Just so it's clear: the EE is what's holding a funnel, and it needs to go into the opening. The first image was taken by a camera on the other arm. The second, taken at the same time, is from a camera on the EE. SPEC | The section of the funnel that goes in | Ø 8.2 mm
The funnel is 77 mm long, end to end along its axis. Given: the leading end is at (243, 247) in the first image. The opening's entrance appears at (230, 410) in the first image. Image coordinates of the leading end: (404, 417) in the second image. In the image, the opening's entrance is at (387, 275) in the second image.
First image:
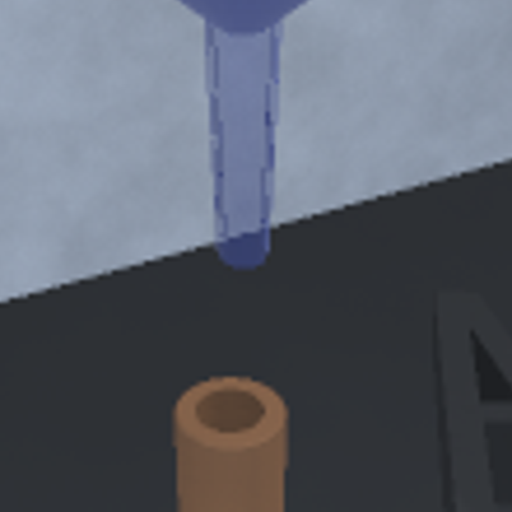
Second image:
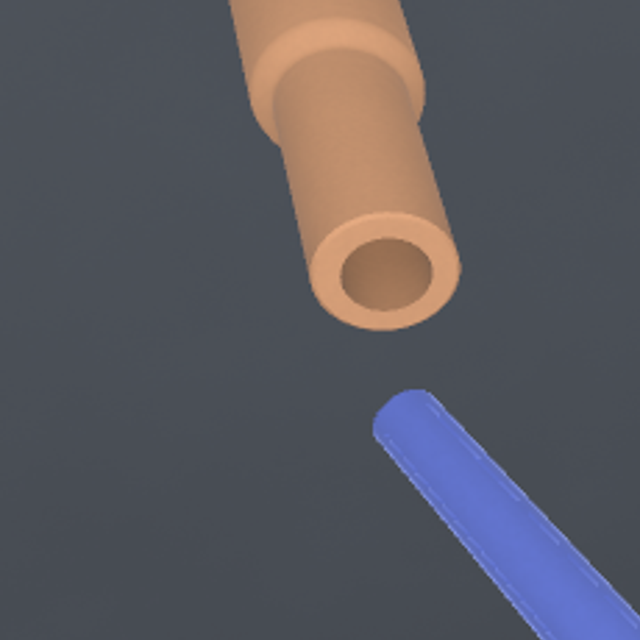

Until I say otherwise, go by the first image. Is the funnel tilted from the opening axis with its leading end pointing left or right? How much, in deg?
0°
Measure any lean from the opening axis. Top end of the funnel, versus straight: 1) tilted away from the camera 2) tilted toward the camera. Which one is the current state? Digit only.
2
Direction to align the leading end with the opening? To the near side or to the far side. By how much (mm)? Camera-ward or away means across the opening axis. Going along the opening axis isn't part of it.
near side, 2 mm
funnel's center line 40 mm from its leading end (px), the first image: (242, 31)
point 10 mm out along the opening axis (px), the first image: (229, 351)
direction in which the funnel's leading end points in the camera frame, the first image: [-0.06, 0.62, 0.78]
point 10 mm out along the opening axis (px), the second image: (402, 335)
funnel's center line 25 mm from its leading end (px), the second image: (555, 589)
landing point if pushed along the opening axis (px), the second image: (364, 258)
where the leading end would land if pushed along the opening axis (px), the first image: (244, 398)
